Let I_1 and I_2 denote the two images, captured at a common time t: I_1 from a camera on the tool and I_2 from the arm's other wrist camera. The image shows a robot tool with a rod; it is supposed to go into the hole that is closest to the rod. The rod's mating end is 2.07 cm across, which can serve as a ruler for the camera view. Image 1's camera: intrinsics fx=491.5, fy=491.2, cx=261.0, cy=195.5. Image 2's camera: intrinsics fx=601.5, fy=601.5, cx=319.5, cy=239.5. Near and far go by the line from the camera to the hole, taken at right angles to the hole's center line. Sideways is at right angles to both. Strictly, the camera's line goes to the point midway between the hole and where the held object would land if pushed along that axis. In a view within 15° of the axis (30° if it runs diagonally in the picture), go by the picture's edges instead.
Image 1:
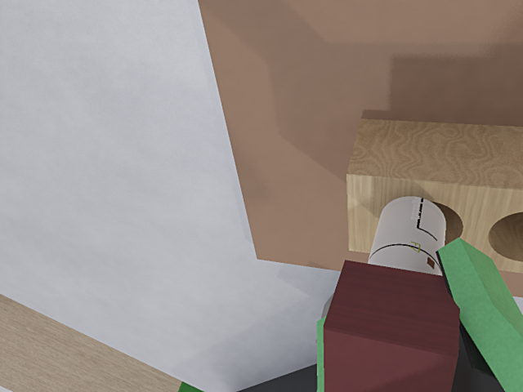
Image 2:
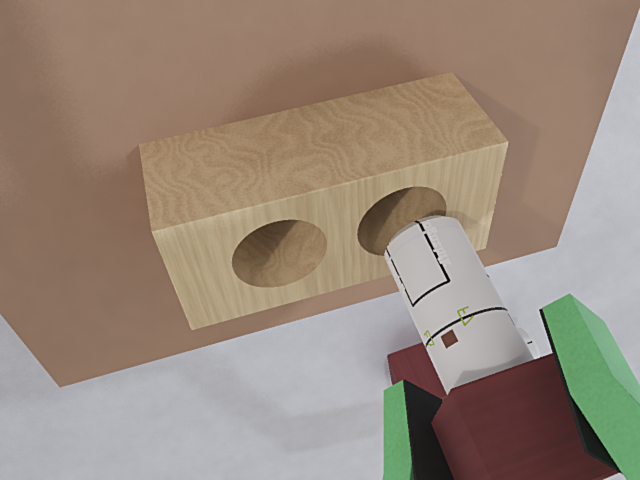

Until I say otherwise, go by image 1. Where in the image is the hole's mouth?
(425, 226)
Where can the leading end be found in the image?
(412, 219)
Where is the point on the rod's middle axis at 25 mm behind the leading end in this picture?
(404, 268)
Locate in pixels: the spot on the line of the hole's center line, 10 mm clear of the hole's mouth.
(423, 248)
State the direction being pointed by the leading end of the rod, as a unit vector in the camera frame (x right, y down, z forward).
[0.34, -0.52, 0.78]
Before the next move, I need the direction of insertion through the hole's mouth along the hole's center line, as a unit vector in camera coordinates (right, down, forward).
[0.28, -0.68, 0.67]
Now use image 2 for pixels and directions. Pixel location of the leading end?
(419, 235)
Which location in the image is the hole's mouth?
(402, 222)
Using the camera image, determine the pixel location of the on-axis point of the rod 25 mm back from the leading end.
(462, 321)
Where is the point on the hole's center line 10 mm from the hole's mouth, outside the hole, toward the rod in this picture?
(417, 251)
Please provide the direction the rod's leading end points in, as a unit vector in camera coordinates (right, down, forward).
[-0.32, -0.81, 0.49]
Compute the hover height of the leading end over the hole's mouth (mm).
2 mm
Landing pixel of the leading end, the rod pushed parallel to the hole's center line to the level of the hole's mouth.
(416, 230)
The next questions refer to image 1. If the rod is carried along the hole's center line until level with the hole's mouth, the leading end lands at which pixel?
(413, 215)
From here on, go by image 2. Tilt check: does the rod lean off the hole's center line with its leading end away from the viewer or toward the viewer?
toward
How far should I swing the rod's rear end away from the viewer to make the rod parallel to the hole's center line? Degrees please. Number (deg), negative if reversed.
-11
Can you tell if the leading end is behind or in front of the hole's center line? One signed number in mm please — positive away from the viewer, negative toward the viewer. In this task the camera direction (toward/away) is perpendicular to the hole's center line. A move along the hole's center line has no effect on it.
6
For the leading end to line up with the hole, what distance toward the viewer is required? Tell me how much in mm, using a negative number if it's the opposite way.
6
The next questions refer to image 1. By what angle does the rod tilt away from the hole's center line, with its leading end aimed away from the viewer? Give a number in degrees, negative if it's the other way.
11
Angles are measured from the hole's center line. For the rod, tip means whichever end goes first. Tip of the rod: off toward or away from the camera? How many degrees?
Away, 11°
